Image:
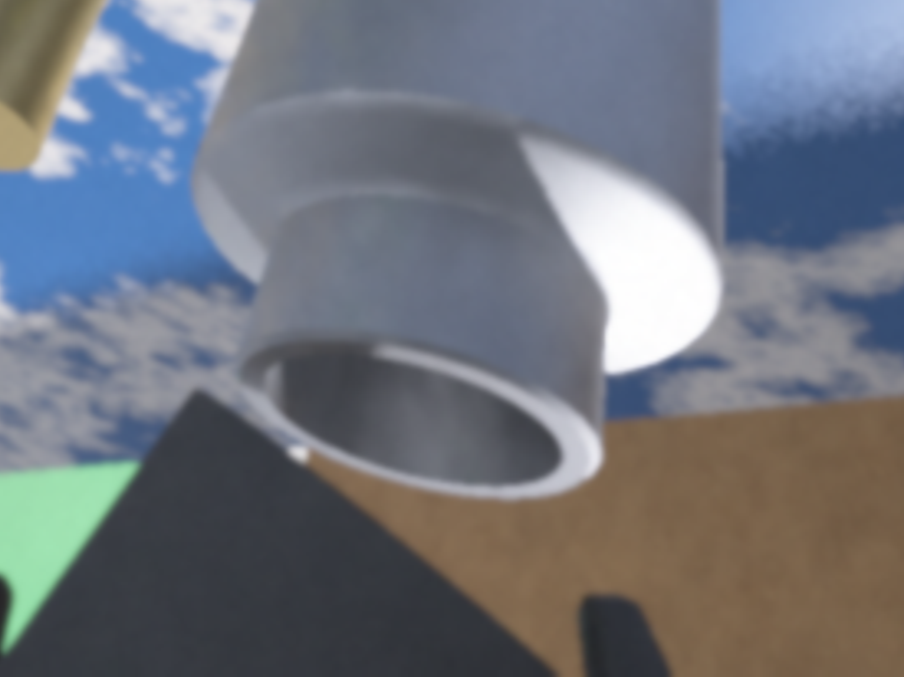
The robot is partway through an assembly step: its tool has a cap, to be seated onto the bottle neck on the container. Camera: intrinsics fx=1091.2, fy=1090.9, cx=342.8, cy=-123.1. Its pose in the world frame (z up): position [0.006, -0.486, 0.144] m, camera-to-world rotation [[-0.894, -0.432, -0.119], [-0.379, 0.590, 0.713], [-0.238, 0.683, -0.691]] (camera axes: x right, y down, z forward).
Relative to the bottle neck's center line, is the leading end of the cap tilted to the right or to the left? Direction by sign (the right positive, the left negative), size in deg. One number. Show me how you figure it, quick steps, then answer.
Leading end at x=382, y=542
10 mm back along its center line: x=319, y=649
If it were straight, that would be at x=357, y=669
The difference has a component of 42.5 px to the left
At about 11.58 px/mm, that's 42.5 / 11.58 = 3.7 mm
Its rear end leans asin(3.7 / 10) = 22° that way, so its leading end points to the right
So: 22

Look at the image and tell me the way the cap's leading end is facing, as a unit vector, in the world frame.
[-0.28, -0.30, -0.91]

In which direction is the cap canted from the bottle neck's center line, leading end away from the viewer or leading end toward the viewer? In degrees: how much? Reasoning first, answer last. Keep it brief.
If it were straight, the cap would be seen about 76° from end-on
It's seen about 87° from end-on
Its rear end leans 87 - 76 = 11° away from the viewer, so its leading end points toward the viewer
So: toward, 11°

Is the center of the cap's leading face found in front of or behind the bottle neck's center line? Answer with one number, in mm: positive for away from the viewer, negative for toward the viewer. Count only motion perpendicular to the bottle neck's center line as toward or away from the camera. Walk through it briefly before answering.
Leading end at x=382, y=542, bottle neck at x=409, y=424
Gap along the axis ≈ 12.9 mm
Pushed straight on, it lands at x=409, y=401
Its miss has a component of 22.4 px toward the viewer
Scale that way ≈ 3.55 px/mm
Offset = 22.4 / 3.55 = 6.3 mm
So: -6.3

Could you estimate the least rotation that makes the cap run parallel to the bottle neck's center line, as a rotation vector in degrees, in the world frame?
[18, -16, 0]

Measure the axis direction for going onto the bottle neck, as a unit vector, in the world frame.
[0.00, 0.00, -1.00]
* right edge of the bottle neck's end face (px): x=588, y=472
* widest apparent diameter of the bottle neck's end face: 363 px
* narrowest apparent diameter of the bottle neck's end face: 129 px
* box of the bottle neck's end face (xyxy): [239, 339, 590, 497]
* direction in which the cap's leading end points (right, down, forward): [0.58, -0.68, 0.45]
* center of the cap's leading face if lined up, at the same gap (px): x=383, y=561
